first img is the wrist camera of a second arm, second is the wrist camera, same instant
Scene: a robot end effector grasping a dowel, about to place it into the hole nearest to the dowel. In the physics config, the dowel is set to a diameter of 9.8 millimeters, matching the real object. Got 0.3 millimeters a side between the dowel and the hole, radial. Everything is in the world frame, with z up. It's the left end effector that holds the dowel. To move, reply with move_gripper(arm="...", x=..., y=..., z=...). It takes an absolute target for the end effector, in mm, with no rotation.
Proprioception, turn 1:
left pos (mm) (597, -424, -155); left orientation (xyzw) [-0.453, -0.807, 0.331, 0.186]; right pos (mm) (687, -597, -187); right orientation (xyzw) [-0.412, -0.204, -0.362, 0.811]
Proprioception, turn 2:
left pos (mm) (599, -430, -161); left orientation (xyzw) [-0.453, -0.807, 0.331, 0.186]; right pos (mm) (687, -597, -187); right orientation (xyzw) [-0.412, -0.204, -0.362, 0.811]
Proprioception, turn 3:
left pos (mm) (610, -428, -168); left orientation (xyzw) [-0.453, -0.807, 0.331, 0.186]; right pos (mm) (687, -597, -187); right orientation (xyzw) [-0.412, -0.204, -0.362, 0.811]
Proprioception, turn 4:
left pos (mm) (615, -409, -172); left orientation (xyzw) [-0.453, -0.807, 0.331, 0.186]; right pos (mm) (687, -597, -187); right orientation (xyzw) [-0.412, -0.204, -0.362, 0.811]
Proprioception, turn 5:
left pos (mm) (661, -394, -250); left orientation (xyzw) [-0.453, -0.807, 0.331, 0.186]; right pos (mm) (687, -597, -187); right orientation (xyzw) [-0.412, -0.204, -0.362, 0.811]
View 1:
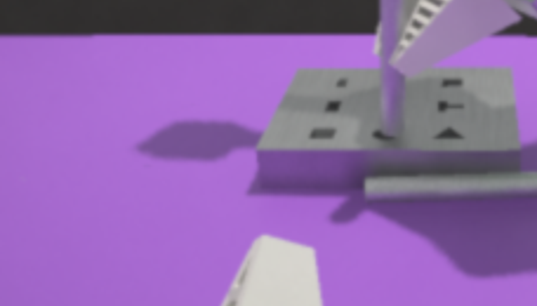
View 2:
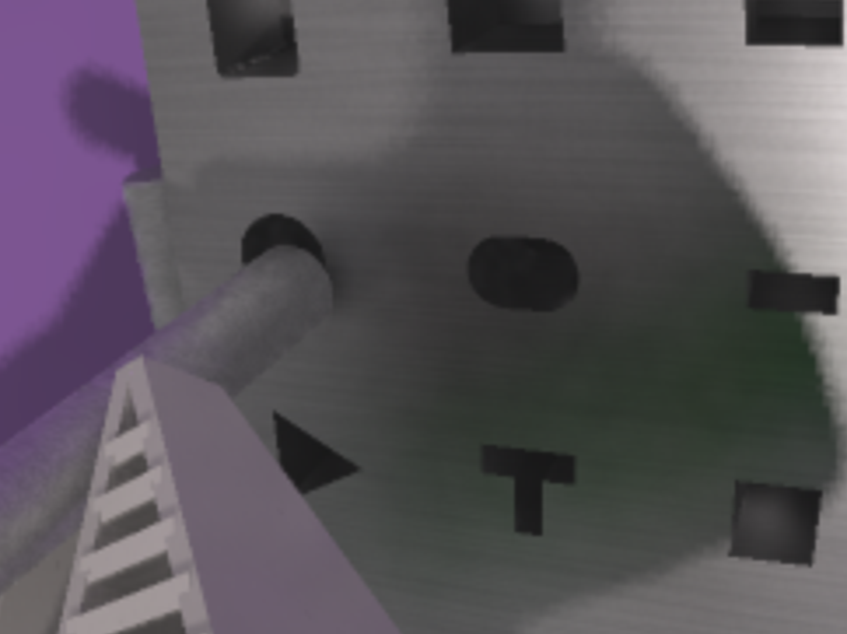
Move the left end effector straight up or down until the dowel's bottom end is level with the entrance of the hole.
move_gripper(arm="left", x=661, y=-394, z=-251)
